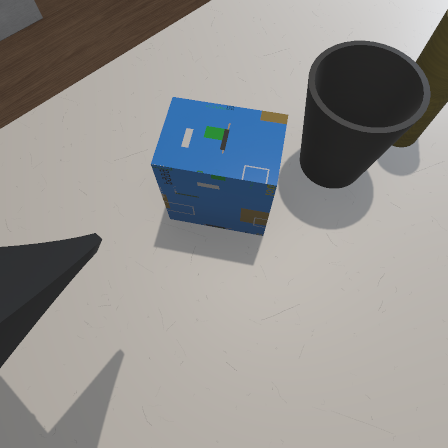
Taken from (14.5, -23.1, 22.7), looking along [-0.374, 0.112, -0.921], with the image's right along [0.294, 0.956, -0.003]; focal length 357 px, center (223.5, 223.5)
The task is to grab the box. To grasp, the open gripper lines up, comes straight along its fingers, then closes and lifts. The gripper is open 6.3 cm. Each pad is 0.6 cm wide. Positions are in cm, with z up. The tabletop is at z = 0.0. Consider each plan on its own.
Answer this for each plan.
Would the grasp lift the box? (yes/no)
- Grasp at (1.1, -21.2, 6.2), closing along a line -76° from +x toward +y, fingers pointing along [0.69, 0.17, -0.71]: no
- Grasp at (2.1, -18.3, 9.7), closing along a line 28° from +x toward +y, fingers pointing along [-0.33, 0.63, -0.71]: no
